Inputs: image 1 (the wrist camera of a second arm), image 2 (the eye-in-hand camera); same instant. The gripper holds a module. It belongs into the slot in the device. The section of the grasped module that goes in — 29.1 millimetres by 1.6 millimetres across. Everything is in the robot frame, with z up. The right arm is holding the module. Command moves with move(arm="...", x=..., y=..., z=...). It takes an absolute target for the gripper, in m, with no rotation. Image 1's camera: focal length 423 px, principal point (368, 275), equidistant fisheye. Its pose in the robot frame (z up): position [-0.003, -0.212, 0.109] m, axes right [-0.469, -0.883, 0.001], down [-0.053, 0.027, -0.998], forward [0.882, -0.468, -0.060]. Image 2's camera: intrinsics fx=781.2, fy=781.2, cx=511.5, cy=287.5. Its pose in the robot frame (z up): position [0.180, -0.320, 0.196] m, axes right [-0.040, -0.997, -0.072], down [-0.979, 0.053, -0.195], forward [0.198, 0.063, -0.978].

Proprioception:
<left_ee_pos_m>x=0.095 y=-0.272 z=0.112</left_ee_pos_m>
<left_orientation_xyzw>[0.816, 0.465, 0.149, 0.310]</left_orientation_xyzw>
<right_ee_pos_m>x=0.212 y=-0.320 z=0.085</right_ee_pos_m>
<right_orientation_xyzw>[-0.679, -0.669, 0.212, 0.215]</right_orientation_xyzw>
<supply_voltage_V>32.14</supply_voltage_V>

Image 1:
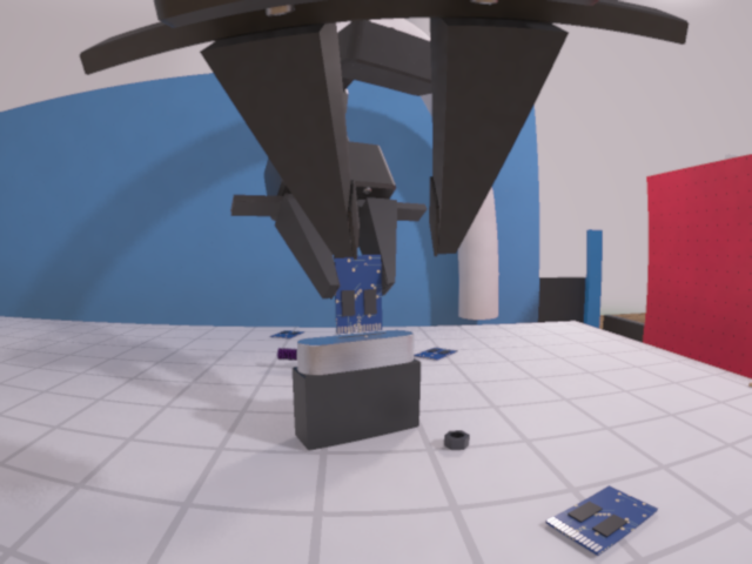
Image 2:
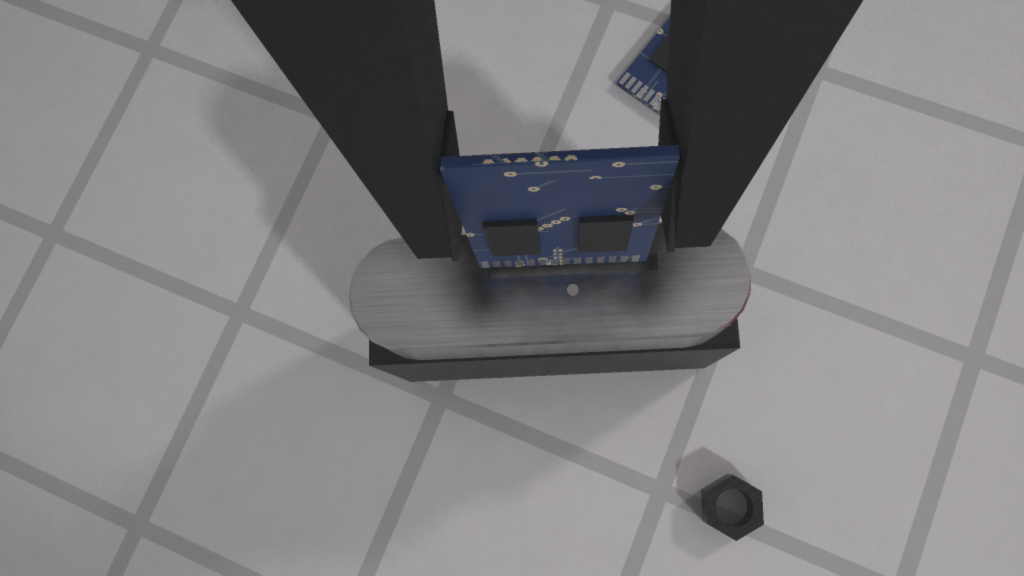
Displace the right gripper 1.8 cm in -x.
move(arm="right", x=0.194, y=-0.320, z=0.085)
